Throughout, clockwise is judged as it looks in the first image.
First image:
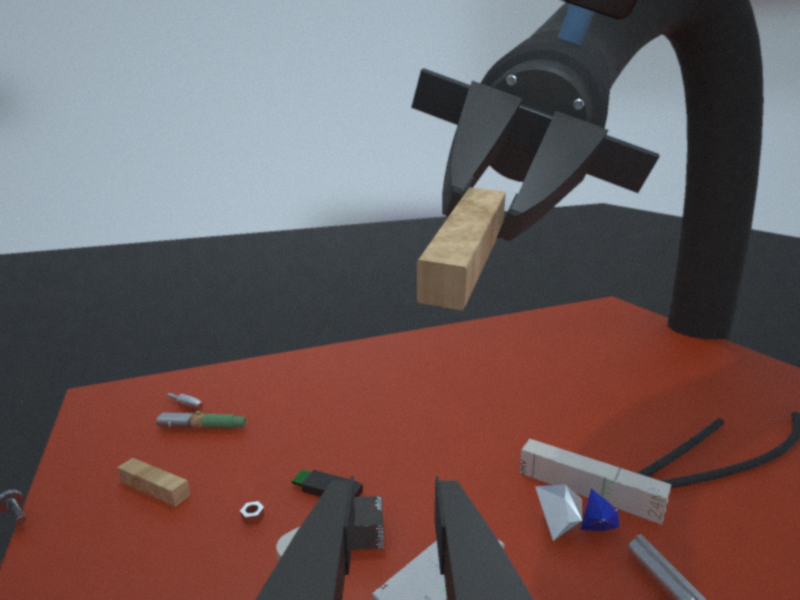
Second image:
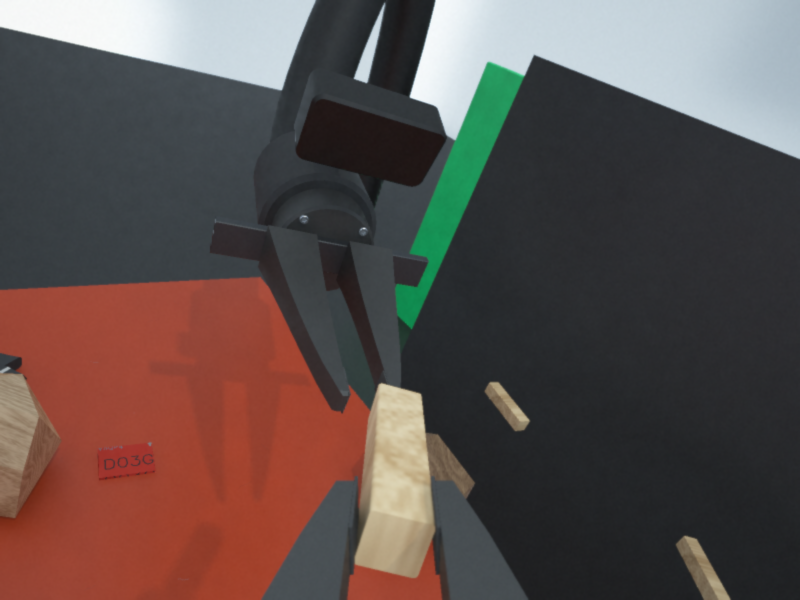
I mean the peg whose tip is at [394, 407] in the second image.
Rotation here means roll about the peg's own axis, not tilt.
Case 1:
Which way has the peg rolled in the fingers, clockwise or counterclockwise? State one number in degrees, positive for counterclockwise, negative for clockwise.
16.2
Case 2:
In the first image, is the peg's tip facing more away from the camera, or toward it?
toward
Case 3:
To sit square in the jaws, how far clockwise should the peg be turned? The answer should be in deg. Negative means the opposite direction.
16.2
